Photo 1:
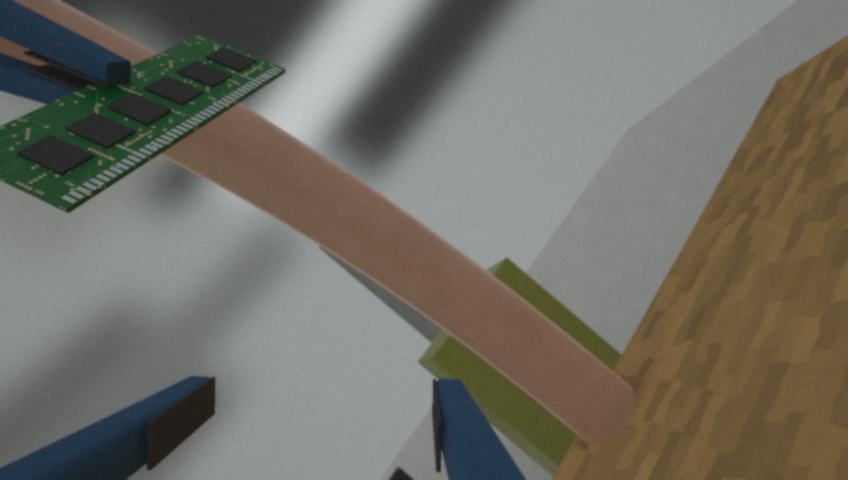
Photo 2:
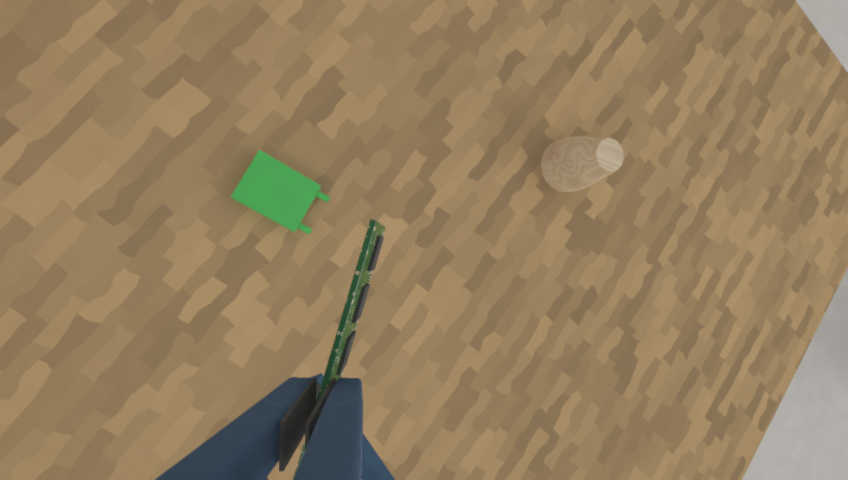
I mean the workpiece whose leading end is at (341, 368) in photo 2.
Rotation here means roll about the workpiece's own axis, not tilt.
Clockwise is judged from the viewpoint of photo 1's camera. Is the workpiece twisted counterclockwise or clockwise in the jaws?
Counterclockwise
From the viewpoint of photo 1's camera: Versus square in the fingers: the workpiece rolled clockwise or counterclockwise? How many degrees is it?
Counterclockwise, 16°
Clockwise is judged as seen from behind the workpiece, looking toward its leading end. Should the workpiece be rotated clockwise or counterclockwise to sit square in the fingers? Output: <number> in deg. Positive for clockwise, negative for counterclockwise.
-16
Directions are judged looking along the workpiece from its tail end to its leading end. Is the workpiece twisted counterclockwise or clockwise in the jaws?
Clockwise
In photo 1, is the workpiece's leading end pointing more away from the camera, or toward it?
Toward
